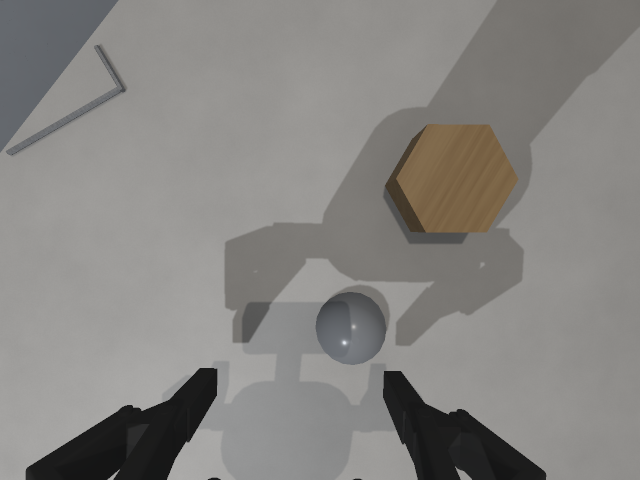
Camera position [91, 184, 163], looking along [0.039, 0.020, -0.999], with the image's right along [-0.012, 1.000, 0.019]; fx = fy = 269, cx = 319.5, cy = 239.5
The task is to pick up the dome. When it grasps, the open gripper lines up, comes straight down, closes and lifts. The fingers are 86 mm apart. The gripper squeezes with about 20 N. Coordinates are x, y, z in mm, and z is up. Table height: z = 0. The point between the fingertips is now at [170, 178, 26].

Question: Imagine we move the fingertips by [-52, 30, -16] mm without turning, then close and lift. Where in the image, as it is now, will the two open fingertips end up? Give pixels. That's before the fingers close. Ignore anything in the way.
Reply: [280, 277] and [430, 280]

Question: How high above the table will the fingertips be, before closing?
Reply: 11 mm

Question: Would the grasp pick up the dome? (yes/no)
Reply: no
